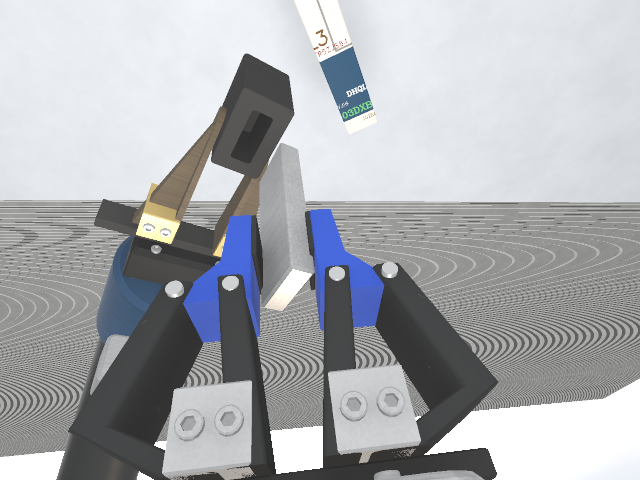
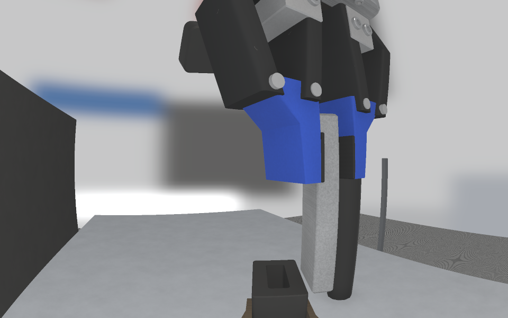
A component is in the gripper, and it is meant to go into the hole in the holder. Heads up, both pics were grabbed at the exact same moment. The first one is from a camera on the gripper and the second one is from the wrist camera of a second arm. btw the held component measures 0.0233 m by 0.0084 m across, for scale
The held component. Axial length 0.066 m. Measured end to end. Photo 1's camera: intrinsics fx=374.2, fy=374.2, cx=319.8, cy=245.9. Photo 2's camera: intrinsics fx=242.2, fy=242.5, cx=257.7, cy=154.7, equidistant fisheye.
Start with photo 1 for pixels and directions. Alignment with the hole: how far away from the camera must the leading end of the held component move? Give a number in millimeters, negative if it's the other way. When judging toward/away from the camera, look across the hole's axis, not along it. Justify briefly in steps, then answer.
Photo 1: leading end at [278, 165], hole at [251, 138]
Photo 2: leading end at [315, 280], hole at [276, 275]
Let g be the gap along the axis, d the offset away from photo 1's camera, and s the offset to the right in photo 1
s ≈ 10.8 mm
In photo 1 it looks 10.8 mm out along the axis: 0.53 g + 0.85 d - 0.05 s = 10.8
In photo 2 it looks -2.4 mm out along the axis: 0.89 g - 0.38 d + 0.23 s = -2.4
Solving: g = 0.2 mm, d = 13.2 mm
Final answer: -13.2
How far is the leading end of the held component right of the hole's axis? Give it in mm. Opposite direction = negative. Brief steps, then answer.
Leading end at [278, 165], hole at [251, 138]
Gap along the axis ≈ 0.1 mm
Pushed straight in, it lands at [278, 165]
Its miss has a component of 26.0 px right
Scale that way ≈ 2.41 px/mm
Offset = 26.0 / 2.41 = 10.8 mm
Final answer: +10.8
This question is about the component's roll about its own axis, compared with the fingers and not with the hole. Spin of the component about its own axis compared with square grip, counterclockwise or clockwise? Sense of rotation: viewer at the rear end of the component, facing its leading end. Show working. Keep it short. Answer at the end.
Across its leading end, its midline runs from [271, 163] to [285, 168]
Square in the fingers, that would run from [270, 166] to [285, 165]
So it's rolled about 29° clockwise
Final answer: clockwise
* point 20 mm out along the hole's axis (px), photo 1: [250, 168]
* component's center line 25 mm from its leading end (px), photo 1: [280, 204]
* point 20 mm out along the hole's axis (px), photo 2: [277, 233]
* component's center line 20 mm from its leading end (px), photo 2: [317, 236]
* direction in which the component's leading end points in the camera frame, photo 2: [0.01, 1.00, -0.03]
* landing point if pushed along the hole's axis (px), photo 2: [315, 280]
